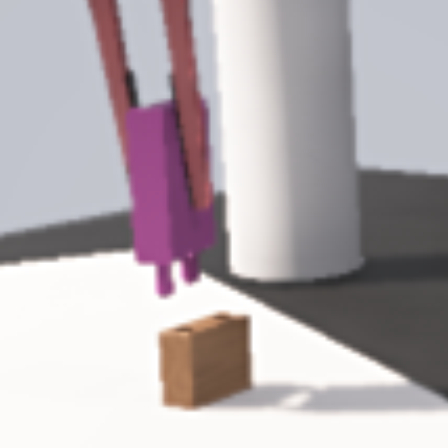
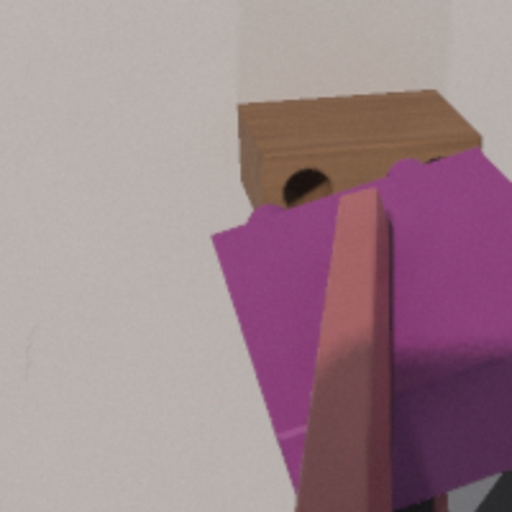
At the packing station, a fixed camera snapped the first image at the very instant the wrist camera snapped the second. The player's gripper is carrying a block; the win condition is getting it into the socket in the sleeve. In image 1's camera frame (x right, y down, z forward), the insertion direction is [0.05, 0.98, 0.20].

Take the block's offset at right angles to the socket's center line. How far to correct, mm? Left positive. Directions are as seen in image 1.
-7 mm
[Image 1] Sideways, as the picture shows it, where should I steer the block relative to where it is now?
Further right
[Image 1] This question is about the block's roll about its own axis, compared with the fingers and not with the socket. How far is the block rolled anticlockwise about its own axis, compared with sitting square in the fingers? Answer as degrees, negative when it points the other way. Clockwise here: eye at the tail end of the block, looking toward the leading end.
-2.7
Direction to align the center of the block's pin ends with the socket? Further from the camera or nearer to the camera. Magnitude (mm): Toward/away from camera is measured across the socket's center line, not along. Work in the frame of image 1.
further, 4 mm
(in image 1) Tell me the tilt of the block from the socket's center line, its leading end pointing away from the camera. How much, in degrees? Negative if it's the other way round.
0.0
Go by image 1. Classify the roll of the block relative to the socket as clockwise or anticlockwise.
anticlockwise
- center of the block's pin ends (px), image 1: [178, 290]
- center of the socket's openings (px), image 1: [204, 322]
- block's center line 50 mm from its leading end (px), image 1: [168, 124]
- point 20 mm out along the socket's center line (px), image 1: [200, 257]
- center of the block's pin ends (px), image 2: [337, 201]
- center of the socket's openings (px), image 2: [374, 187]
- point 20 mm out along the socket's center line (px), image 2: [413, 244]
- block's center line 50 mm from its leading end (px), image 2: [454, 395]
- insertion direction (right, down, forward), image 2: [-0.23, -0.39, 0.89]
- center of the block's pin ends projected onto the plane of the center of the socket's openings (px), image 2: [319, 171]
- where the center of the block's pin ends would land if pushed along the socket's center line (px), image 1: [180, 326]
